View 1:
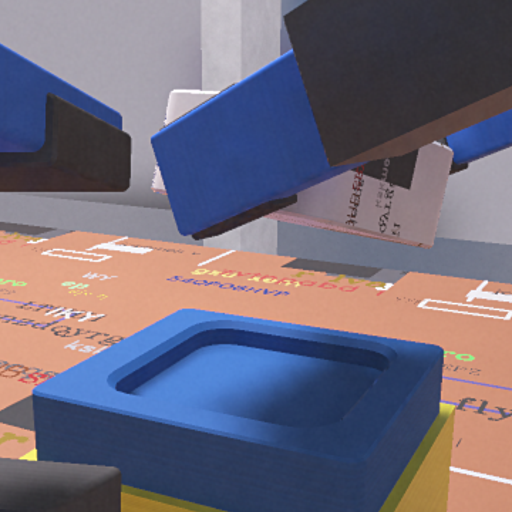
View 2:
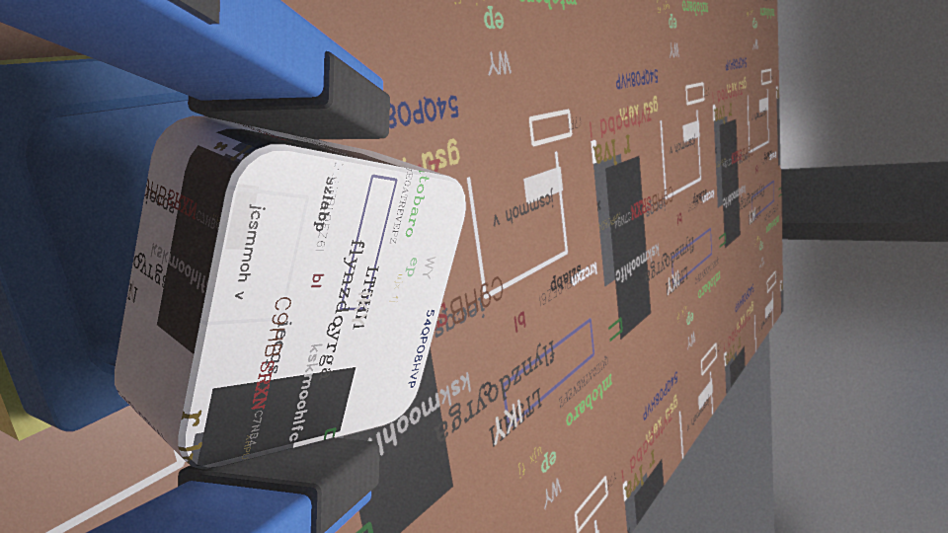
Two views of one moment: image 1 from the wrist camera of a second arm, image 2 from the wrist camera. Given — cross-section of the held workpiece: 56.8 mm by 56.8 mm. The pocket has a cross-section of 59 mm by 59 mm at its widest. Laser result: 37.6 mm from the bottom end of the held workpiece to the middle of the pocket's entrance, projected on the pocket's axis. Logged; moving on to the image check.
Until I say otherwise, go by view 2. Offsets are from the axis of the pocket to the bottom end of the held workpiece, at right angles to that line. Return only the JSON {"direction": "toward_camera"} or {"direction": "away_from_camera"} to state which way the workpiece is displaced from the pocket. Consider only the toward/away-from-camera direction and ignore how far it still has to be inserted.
{"direction": "toward_camera"}
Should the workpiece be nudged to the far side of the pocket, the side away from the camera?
Yes
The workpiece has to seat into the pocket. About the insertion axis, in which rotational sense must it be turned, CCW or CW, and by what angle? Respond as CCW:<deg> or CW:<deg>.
CCW:18.8
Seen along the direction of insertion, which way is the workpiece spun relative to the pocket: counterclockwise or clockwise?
It's spun clockwise.
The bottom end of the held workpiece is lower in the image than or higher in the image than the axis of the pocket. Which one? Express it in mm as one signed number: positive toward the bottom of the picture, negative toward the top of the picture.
9.3
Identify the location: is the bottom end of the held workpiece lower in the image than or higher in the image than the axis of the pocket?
Lower
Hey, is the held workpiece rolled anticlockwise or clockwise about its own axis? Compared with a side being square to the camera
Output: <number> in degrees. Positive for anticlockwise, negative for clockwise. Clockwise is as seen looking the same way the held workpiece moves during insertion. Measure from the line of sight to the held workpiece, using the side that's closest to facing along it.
24.2
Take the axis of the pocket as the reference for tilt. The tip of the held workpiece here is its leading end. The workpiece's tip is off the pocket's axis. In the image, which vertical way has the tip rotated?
Up
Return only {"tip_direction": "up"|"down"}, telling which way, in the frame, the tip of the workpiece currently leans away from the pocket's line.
{"tip_direction": "up"}
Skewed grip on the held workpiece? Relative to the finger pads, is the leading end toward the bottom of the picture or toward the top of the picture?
Up
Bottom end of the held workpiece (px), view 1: [292, 220]
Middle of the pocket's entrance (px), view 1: [258, 364]
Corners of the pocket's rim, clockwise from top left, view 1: [99, 384], [210, 318], [398, 347], [325, 430]
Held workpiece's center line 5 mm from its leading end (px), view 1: [296, 201]
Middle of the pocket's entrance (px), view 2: [188, 223]
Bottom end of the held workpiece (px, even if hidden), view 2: [268, 267]
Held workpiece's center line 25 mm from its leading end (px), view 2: [344, 309]
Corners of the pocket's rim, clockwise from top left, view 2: [15, 121], [258, 90], [307, 293], [106, 382]
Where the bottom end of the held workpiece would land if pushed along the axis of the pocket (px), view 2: [177, 260]
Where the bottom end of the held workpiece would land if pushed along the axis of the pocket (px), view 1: [289, 358]
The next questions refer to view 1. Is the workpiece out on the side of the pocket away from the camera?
Yes
